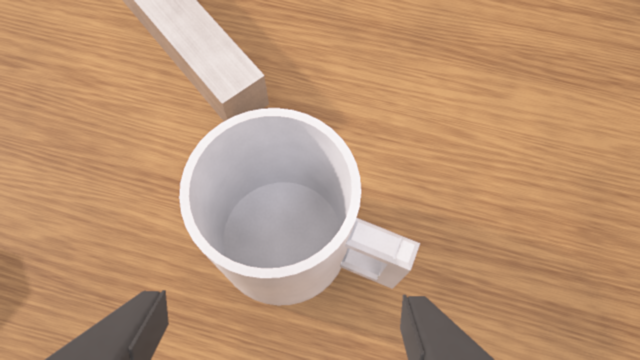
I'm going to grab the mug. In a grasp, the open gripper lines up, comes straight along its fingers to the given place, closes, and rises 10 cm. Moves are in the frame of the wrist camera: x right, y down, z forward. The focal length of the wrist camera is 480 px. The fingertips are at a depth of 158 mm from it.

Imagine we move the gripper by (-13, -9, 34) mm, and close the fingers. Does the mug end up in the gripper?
No.
